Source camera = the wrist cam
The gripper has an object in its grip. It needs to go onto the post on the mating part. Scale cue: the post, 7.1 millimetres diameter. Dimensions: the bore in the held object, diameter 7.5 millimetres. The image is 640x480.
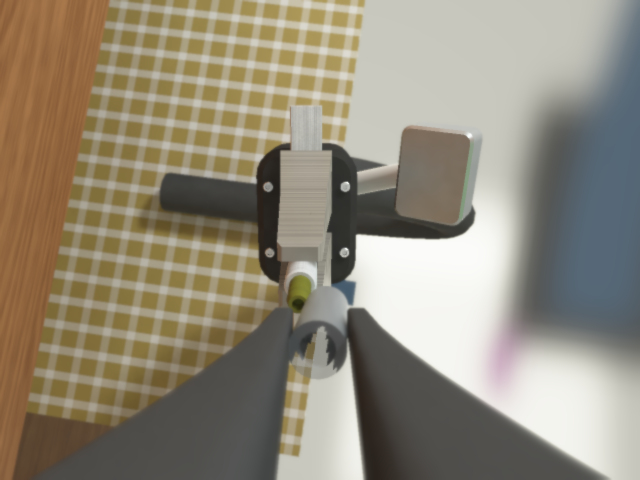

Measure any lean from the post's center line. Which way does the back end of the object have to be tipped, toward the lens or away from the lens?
Away from the lens

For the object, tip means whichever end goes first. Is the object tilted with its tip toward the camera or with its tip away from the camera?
It's tilted 10° with its tip away from the camera.

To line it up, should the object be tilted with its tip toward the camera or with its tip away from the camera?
Tilt it 10° with its tip toward the camera.

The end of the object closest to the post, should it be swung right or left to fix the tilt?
It should be swung left.

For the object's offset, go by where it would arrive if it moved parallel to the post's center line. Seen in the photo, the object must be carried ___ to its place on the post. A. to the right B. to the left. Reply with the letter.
B
